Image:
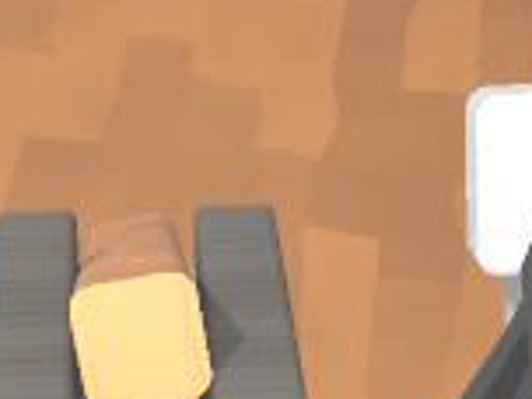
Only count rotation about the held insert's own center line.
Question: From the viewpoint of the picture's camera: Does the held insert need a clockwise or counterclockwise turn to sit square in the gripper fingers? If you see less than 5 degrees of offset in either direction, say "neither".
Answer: clockwise

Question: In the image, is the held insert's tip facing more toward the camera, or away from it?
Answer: away

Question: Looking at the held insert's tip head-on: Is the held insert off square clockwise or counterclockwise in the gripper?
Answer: clockwise

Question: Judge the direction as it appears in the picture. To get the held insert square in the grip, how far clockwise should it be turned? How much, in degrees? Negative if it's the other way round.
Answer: 8
